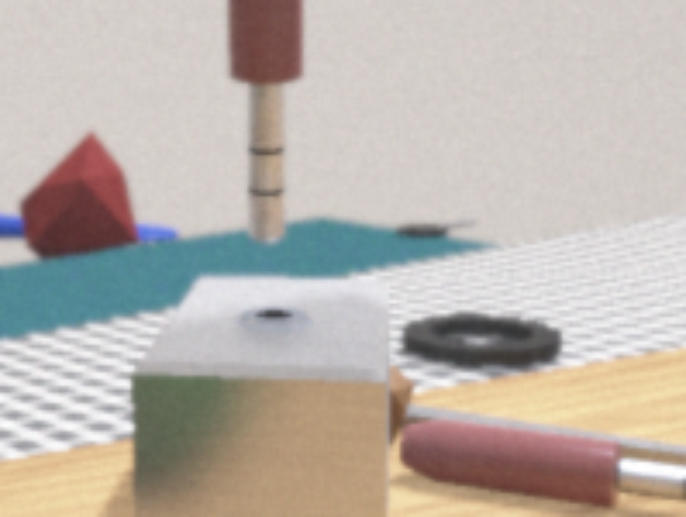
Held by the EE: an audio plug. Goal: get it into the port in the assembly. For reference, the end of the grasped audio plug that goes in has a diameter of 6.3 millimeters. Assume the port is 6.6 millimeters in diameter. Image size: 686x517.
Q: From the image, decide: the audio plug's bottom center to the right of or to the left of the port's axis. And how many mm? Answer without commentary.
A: 1 mm left
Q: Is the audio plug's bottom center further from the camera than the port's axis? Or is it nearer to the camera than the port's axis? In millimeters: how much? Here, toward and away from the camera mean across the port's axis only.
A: Hard to tell from this view: somewhere between 5 mm nearer and 7 mm further. I'd look again from closer, or from another side.
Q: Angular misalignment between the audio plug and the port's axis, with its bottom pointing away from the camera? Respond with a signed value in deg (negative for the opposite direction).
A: 12
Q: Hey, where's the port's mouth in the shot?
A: (274, 314)
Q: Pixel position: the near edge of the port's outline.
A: (274, 319)
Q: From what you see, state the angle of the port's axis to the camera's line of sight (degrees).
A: 77
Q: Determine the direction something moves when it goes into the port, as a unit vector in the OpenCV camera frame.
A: [0.02, 1.00, 0.10]
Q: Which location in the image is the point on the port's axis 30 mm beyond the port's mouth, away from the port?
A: (272, 149)
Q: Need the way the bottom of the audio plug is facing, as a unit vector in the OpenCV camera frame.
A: [0.03, 0.95, 0.30]
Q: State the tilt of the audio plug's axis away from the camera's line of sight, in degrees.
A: 69
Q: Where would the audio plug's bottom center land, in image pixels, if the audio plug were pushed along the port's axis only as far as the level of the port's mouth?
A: (267, 318)
